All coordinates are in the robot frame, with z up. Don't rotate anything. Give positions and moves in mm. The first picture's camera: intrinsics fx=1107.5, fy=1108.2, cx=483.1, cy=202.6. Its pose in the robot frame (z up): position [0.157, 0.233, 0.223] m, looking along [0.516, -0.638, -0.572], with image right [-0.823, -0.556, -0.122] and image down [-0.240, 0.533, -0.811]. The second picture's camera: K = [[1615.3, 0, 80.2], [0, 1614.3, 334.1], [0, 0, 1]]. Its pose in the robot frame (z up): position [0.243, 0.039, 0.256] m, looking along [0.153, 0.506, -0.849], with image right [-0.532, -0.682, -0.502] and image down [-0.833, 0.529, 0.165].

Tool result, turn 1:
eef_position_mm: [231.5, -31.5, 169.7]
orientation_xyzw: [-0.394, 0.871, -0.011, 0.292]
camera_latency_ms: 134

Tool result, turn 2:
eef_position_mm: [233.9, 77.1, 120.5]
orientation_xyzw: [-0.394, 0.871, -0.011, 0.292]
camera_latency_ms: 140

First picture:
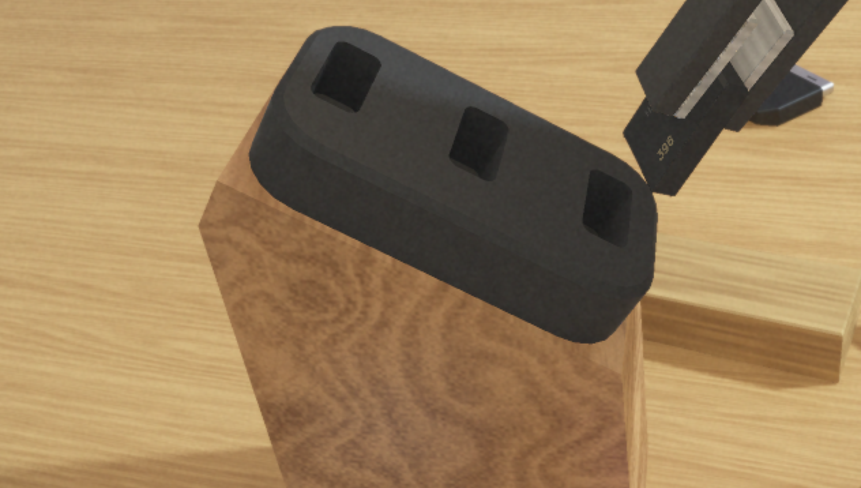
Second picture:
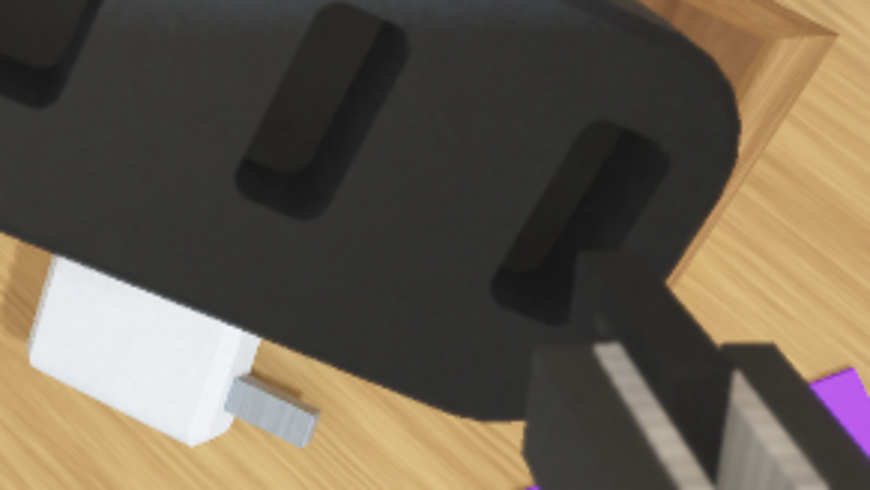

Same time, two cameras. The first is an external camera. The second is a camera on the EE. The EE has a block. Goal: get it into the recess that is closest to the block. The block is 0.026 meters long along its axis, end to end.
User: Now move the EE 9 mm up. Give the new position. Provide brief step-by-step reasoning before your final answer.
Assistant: Now at [233.9, 77.1, 120.5]
Move by [0.0, 0.0, 9.0]
x: 233.9 + 0.0 = 233.9
y: 77.1 + 0.0 = 77.1
z: 120.5 + 9.0 = 129.5
Answer: [233.9, 77.1, 129.5]
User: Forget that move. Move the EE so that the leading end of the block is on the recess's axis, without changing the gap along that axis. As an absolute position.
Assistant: [235.8, 72.7, 120.4]
